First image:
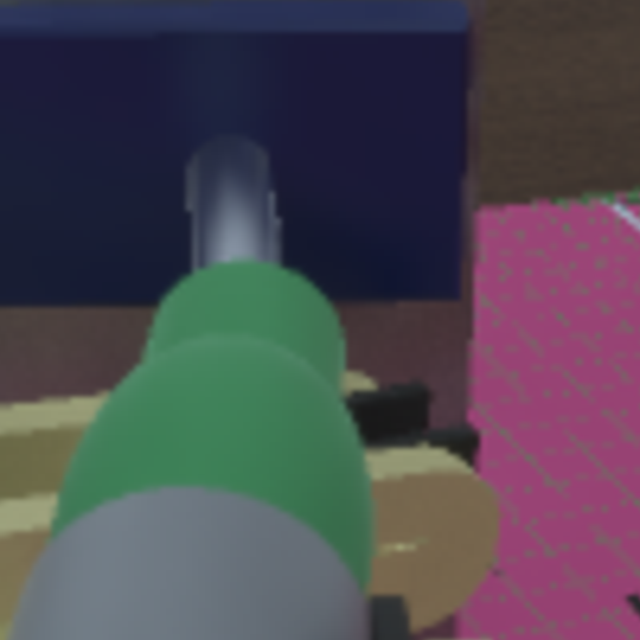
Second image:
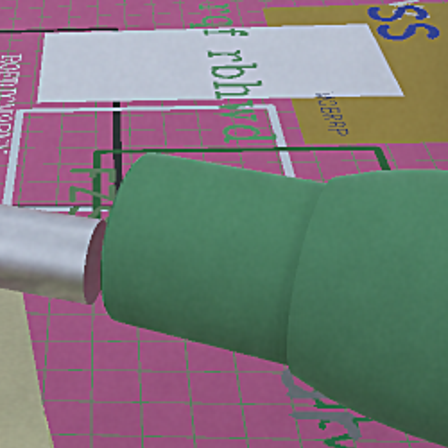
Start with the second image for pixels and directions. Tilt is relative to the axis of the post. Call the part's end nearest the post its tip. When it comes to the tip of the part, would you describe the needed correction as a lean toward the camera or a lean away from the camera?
Toward

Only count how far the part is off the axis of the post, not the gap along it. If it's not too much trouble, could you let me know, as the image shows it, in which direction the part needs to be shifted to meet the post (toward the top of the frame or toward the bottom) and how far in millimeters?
Toward the bottom of the frame, 3.0 mm

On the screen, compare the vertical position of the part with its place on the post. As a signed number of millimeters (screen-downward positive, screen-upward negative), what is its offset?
-3.0 mm

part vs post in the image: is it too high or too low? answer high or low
high

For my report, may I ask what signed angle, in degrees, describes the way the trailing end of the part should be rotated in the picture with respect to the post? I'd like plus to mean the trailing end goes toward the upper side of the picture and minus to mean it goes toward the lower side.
+3°

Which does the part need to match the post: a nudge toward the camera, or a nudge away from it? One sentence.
It needs a nudge away from the camera.

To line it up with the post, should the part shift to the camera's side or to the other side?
the other side
